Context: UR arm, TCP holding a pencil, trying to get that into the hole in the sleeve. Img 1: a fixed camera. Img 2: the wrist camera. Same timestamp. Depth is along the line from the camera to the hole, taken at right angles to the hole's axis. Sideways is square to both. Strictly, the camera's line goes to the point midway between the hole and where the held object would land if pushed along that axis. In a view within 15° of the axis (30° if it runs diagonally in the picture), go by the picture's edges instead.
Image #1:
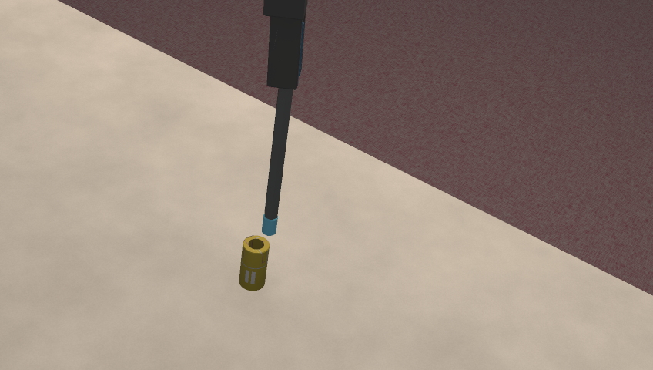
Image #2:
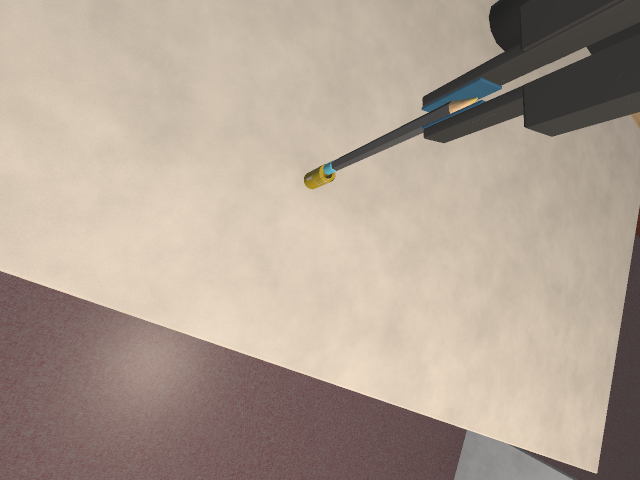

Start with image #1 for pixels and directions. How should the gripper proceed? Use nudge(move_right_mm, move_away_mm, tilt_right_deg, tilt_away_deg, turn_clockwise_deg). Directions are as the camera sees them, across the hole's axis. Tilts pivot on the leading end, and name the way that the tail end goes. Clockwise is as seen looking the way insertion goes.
nudge(-6.2, 0.3, 0, 0, 0)
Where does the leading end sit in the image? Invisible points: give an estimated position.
(268, 232)
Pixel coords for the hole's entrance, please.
(256, 244)
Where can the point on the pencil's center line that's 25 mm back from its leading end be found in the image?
(272, 197)
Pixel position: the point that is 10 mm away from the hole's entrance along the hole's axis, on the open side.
(257, 231)
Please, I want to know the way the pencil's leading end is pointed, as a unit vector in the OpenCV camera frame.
[-0.13, 0.77, 0.62]
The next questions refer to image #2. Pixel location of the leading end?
(327, 169)
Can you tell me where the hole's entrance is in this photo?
(327, 173)
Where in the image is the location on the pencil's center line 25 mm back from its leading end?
(344, 161)
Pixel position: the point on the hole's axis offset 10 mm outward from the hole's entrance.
(334, 170)
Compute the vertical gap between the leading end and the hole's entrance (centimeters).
1.03
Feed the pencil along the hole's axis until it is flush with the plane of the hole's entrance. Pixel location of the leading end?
(321, 172)
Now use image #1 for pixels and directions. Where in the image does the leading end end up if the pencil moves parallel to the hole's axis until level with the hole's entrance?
(267, 245)
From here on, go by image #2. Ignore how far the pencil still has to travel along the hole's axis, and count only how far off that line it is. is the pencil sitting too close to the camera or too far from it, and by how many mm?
too close to the camera, 5.6 mm
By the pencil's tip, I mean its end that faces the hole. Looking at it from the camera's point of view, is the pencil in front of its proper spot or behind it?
front
